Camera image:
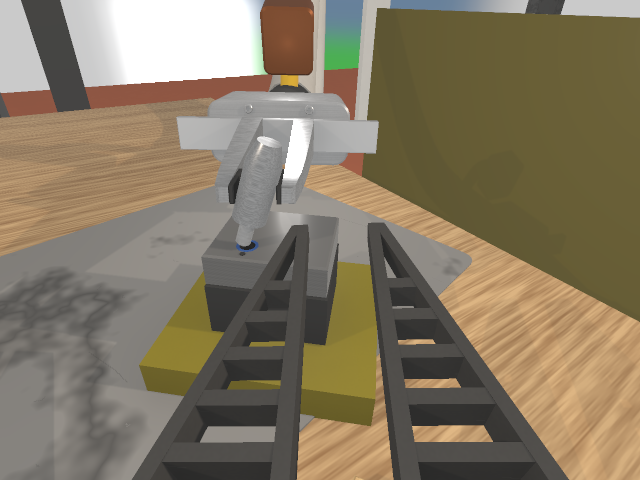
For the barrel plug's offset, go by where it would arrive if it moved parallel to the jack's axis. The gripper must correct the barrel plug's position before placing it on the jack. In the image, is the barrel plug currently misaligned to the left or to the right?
To the left
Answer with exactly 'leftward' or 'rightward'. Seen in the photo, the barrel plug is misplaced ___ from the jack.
leftward
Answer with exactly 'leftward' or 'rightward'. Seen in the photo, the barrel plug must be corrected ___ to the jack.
rightward
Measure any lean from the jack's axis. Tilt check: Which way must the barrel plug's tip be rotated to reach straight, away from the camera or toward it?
The tip must be rotated 4° toward the camera.
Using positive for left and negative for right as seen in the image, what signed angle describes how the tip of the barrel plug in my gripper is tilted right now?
16°
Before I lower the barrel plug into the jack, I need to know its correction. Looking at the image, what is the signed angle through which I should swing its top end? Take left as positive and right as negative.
16°
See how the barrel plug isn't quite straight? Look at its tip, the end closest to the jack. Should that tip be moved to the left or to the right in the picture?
Right
